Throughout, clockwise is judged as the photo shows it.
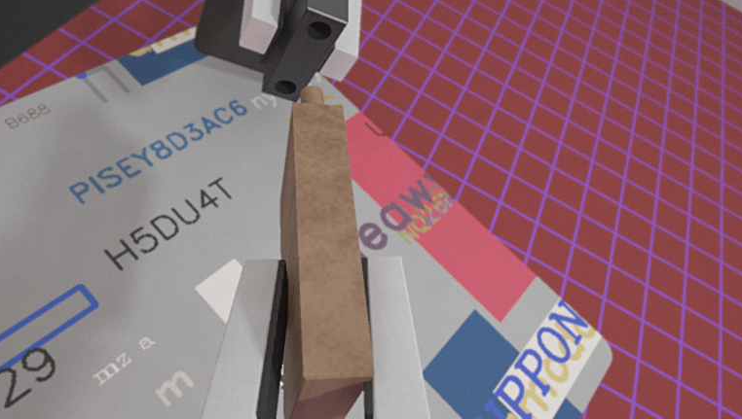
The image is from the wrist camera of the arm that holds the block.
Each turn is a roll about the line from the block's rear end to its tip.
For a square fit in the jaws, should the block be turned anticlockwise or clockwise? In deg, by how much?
11 degrees anticlockwise
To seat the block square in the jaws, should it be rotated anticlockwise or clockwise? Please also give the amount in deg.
11 degrees anticlockwise
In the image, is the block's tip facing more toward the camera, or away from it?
Away
